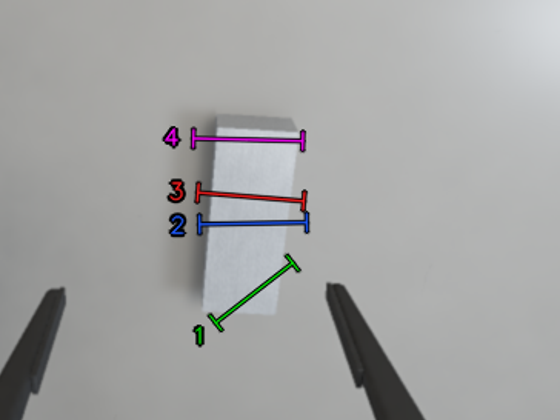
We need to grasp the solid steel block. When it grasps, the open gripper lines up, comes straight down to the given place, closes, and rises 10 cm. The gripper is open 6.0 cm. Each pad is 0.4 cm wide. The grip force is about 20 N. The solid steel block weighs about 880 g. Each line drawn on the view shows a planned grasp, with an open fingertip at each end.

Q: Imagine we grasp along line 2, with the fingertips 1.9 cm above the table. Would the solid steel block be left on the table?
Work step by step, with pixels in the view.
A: Open fingertips: (199, 224) and (306, 222)
Way in: clear.
The fingers overlap it by 0.5 cm from their tips.
Width at the pads: 4.2 cm
Once gripped, the pads press on it about 5° from head-on.
Weight: about 880 g
Center of mass: (246, 216), 0.1 cm horizontally from the middle of where it's gripped
The pads can hold that.
Answer: No.
